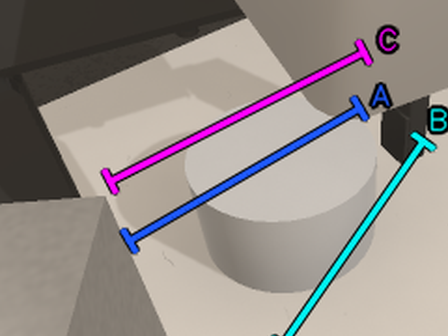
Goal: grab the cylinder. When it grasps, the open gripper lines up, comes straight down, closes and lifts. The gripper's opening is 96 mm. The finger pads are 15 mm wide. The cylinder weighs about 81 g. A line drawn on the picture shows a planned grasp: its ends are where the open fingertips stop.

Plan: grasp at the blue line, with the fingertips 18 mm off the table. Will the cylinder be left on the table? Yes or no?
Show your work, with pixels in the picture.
Open fingertips: [129, 240] and [359, 108]
Way in: clear.
The fingers overlap it by 15 mm from their tips.
Width at the pads: 56 mm
Once gripped, the pads press on it about 15° from head-on.
Weight: about 81 g
Center of mass: [287, 190], 14 mm horizontally from the middle of where it's gripped
The pads can hold that.
Answer: No
